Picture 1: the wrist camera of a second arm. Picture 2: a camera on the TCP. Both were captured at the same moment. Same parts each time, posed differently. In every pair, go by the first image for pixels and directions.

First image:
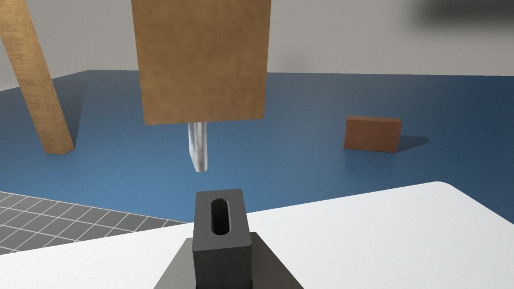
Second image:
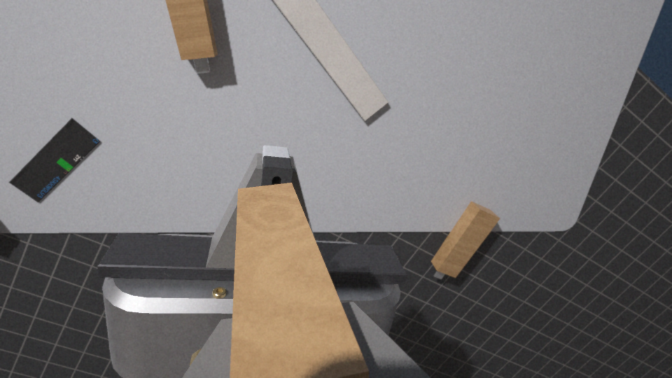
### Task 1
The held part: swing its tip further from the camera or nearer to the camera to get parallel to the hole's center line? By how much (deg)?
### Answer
Further, 4°
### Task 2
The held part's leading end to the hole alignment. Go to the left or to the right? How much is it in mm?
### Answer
Right, 3.3 mm
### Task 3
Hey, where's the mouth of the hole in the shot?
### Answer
(220, 215)
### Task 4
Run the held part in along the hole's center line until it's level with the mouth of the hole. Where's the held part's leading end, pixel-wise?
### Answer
(202, 217)

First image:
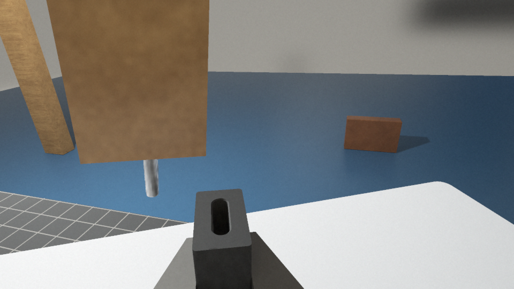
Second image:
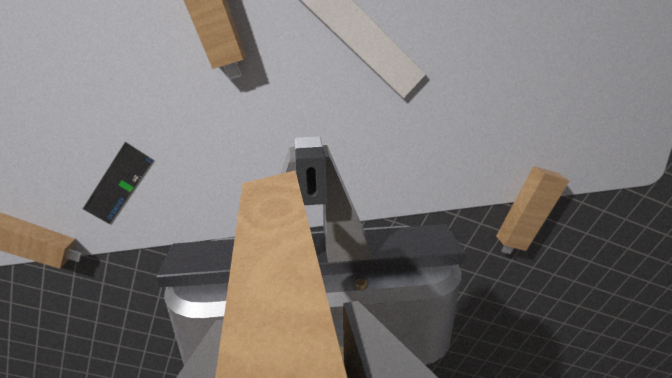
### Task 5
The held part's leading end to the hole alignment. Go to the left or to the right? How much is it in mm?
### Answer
Right, 11.2 mm
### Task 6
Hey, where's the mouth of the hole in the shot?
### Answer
(220, 215)
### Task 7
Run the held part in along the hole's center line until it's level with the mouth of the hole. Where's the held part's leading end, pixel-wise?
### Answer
(159, 220)

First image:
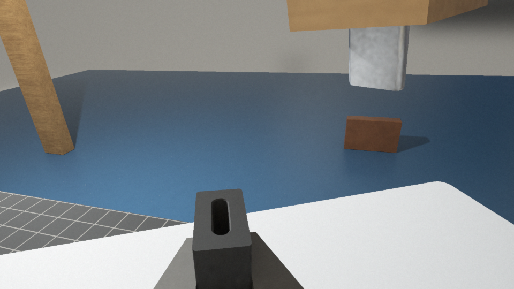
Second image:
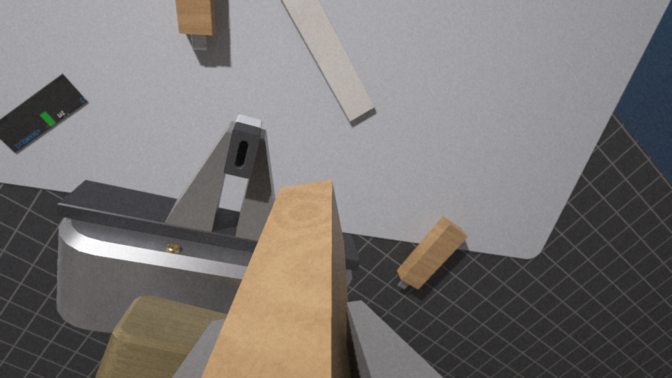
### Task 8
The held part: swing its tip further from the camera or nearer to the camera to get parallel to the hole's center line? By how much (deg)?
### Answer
Nearer, 2°
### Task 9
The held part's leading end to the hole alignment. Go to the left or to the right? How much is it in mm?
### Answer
Left, 24.9 mm
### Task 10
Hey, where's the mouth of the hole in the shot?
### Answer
(220, 215)
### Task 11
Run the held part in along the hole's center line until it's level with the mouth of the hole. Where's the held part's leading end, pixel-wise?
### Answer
(352, 209)
